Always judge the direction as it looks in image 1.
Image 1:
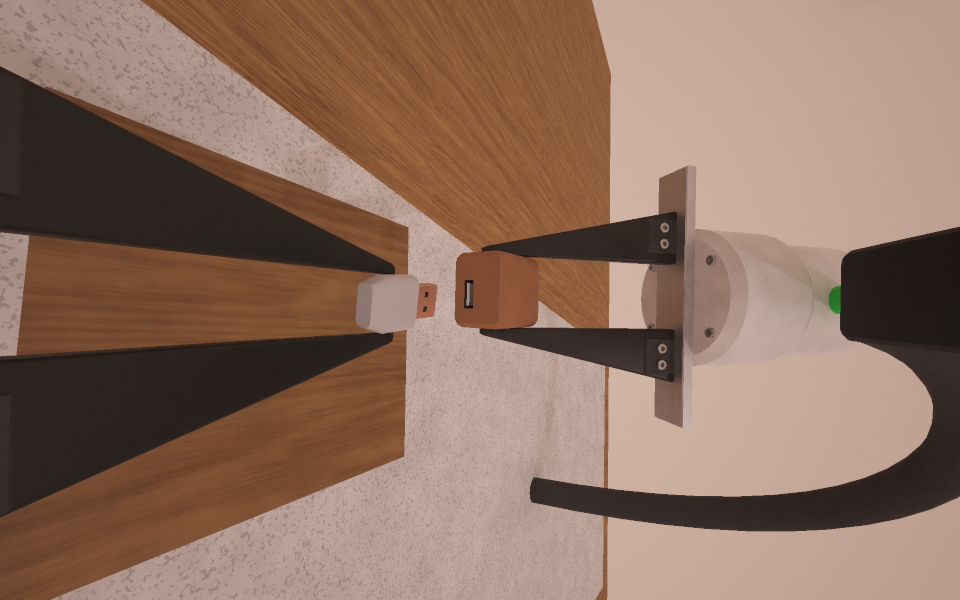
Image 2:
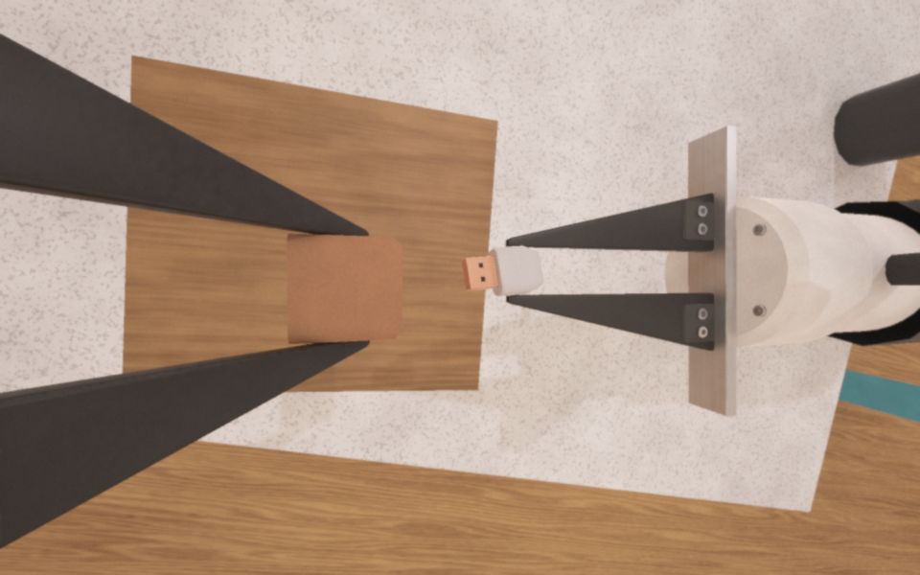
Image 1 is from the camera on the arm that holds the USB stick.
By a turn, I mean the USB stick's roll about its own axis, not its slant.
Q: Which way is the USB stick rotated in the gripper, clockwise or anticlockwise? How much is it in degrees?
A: 10.8° clockwise
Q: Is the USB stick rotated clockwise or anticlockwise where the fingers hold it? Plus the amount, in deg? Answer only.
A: 10.8° clockwise
